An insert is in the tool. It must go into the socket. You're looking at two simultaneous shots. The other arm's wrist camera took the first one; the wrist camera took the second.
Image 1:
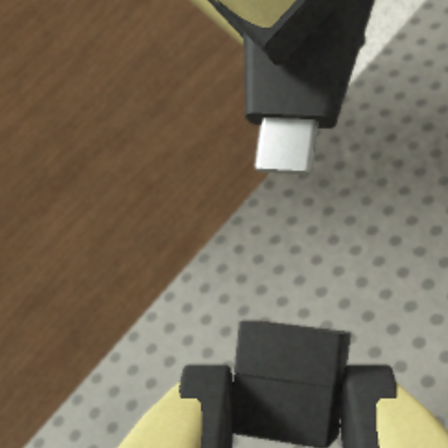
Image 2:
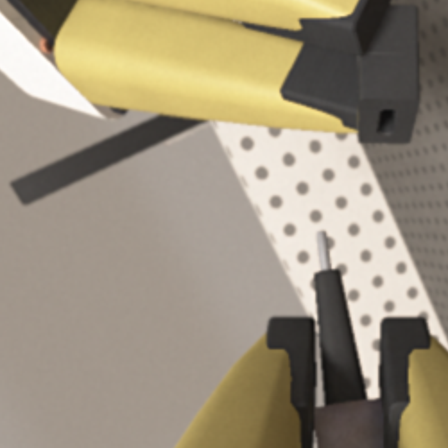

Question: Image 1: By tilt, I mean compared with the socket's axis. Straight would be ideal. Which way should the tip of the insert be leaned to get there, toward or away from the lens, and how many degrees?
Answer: Away from the lens, 8°
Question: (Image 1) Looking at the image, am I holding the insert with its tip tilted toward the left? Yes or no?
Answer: Yes
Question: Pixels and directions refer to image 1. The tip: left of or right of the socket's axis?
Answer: left
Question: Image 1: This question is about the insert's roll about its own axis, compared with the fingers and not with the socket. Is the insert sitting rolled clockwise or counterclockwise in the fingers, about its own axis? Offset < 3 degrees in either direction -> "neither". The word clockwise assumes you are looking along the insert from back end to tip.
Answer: neither
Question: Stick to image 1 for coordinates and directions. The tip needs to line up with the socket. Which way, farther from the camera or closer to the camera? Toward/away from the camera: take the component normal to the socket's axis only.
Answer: farther
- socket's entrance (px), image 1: (296, 326)
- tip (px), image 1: (283, 171)
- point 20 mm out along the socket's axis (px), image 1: (307, 232)
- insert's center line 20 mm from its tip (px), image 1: (297, 68)
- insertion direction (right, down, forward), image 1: [-0.11, 0.99, 0.11]
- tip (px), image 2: (321, 238)
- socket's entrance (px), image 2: (386, 122)
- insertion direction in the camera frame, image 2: [0.00, -0.98, 0.19]
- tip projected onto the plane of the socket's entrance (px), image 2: (322, 116)
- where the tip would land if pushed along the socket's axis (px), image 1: (265, 326)
